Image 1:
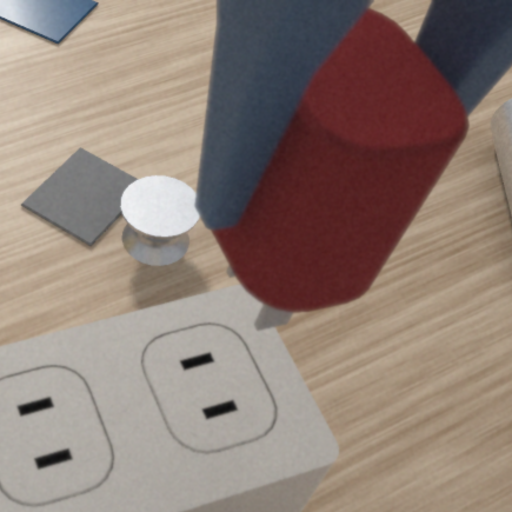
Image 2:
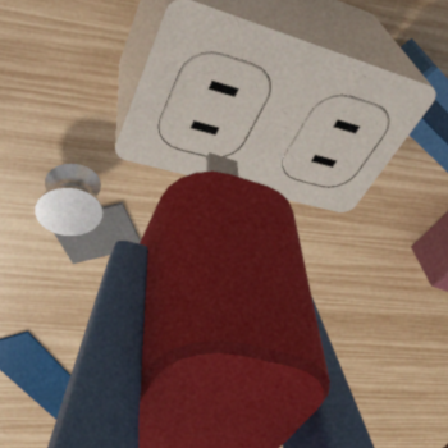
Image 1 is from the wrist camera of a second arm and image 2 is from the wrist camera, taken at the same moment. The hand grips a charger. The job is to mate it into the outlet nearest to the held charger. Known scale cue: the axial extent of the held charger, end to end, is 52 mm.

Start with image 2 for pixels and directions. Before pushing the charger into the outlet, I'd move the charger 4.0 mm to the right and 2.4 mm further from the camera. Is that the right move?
Not yet. Tilt the charger's back end 4° to the right and 3° further from the camera, pivoting on its tip. Then make that move, and slide it straight in.

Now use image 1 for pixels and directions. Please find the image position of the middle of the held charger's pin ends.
[255, 298]

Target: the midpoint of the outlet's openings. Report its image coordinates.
[208, 385]

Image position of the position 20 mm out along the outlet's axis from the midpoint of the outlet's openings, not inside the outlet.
[223, 334]

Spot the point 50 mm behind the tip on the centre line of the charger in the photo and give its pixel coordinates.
[355, 84]

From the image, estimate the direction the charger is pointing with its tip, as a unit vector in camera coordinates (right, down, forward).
[-0.14, 0.56, 0.82]

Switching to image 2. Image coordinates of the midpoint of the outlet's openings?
[214, 108]

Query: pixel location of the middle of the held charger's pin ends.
[210, 180]

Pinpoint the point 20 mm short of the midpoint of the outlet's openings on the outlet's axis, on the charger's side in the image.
[223, 156]

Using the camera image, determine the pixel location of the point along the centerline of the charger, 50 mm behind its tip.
[217, 403]

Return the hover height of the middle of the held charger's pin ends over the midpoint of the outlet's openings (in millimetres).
30.5 mm

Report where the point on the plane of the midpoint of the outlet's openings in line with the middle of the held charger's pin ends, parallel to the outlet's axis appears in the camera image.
[197, 103]

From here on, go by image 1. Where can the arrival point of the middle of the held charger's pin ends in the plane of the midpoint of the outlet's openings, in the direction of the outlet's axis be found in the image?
[227, 379]
